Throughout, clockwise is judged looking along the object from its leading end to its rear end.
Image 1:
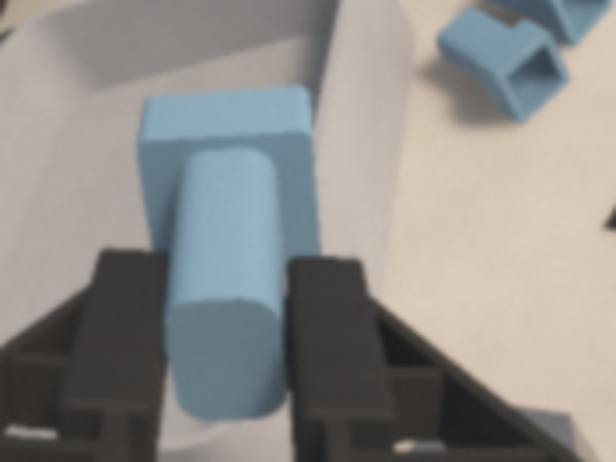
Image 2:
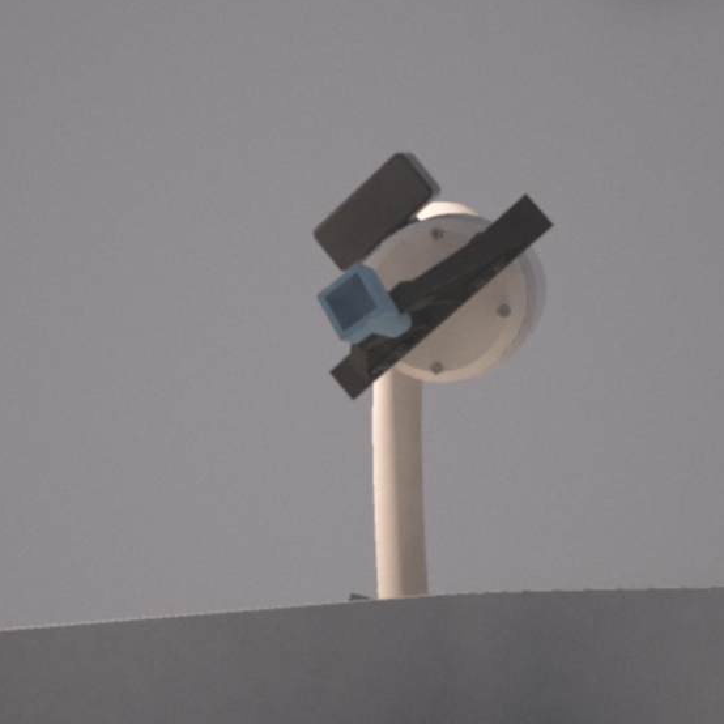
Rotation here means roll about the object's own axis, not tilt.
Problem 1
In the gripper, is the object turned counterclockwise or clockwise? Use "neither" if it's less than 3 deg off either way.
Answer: clockwise

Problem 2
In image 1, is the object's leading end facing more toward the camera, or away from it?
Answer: away
